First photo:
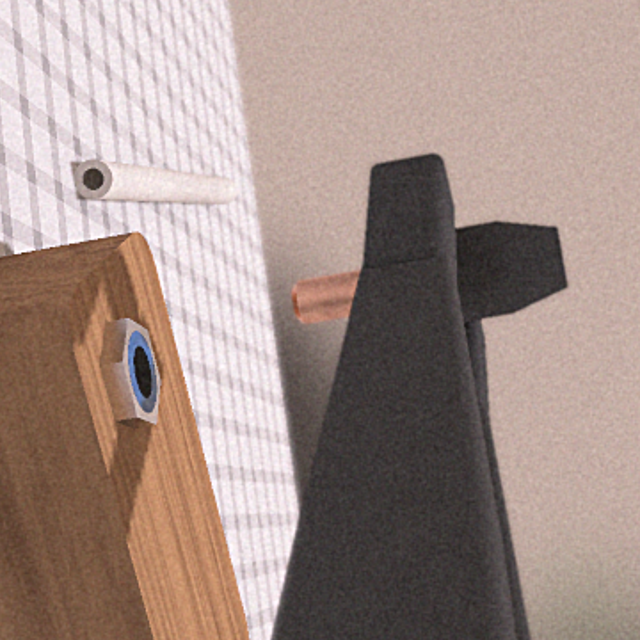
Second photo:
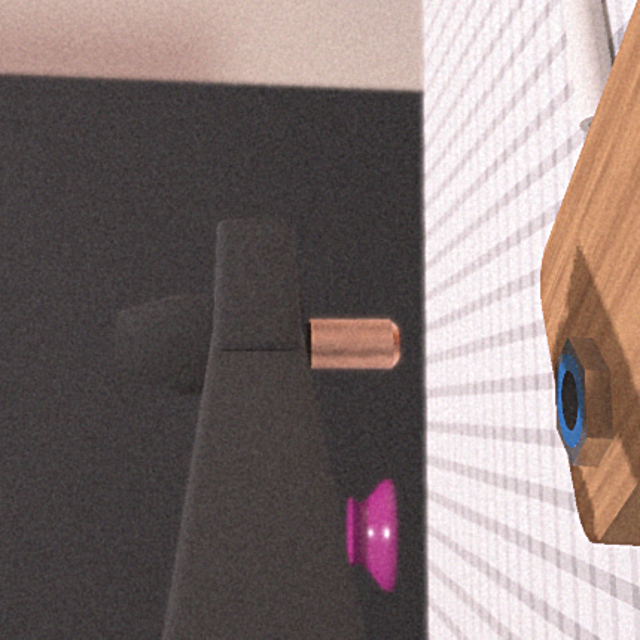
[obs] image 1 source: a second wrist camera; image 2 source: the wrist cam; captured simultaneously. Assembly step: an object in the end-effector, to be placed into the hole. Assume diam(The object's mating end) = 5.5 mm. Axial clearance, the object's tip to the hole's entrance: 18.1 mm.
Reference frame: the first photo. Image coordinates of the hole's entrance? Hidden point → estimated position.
x=142, y=372
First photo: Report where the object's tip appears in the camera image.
x=296, y=303
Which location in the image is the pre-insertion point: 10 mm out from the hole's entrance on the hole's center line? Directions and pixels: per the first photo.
x=225, y=357
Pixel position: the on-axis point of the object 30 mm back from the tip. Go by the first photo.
x=540, y=261
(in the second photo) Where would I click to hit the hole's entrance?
x=569, y=400
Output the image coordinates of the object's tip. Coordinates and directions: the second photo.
x=397, y=343
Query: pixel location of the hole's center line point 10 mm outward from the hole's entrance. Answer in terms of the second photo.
x=478, y=395
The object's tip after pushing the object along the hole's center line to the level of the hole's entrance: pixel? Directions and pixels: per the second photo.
x=553, y=351
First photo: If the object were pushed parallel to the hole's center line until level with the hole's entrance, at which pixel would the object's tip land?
x=151, y=329
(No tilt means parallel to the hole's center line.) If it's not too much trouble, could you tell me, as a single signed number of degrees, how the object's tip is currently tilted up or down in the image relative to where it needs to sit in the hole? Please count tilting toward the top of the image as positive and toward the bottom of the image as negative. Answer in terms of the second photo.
+2.7°
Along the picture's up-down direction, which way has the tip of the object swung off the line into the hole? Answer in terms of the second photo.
Upward
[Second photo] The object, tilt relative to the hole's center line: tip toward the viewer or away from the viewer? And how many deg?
away, 1.0°
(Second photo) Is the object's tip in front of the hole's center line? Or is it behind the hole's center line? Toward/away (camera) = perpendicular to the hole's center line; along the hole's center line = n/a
behind
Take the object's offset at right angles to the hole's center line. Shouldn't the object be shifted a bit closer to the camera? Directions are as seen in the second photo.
Yes
